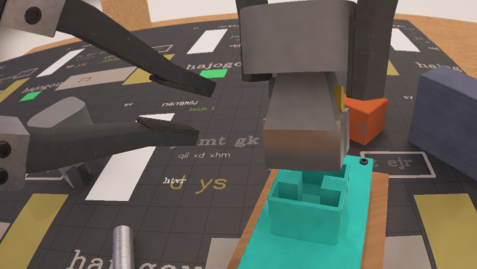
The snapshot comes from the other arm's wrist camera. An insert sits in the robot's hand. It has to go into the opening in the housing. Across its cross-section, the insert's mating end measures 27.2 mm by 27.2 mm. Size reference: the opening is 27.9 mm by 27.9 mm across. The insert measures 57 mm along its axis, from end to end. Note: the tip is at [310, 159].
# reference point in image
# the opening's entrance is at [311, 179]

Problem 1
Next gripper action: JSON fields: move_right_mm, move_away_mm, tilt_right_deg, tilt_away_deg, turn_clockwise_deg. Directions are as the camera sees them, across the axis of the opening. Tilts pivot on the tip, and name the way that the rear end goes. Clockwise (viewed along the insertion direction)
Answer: {"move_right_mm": 0.4, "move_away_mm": 7.0, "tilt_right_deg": 3, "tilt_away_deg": -20, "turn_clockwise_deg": -1}
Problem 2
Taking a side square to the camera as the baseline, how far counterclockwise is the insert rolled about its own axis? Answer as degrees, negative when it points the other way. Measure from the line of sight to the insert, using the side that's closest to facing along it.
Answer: -13
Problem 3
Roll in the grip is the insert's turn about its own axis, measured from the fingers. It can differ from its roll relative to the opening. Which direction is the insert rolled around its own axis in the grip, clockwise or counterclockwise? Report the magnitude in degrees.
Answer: counterclockwise, 31°
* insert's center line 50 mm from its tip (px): [305, 27]
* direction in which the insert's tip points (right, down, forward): [0.05, 0.94, 0.34]
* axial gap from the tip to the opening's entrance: 17 mm
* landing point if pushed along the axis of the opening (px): [309, 190]
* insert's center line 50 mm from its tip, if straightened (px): [311, 32]
